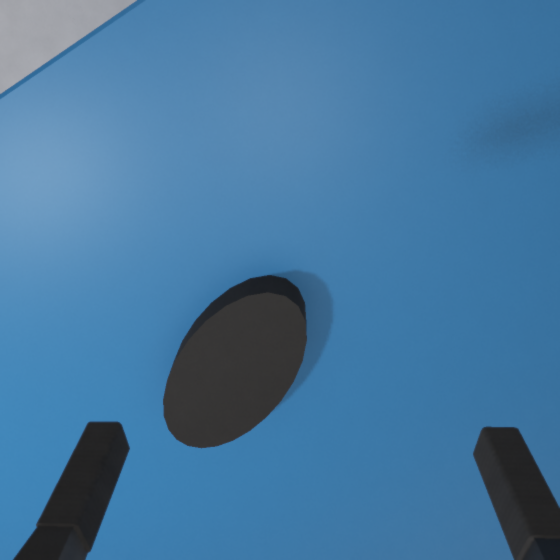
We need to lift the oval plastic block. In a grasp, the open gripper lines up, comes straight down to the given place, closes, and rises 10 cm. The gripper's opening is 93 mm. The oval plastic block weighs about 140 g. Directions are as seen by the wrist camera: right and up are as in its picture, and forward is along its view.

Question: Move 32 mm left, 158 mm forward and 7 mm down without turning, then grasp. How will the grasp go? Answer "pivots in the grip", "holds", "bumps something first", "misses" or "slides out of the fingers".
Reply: holds

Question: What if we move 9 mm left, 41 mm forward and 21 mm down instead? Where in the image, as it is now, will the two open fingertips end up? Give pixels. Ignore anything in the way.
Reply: [143, 452] and [399, 456]

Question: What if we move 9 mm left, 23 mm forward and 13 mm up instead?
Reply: [124, 371] and [414, 373]

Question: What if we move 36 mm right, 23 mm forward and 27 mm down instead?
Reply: [262, 492] and [557, 498]

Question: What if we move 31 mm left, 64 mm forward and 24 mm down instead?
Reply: [107, 438] and [329, 441]

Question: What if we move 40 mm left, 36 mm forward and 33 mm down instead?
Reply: [50, 490] and [313, 496]

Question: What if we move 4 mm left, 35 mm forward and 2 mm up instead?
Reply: [149, 394] and [416, 397]

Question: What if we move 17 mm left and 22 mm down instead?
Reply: [62, 517] and [409, 525]
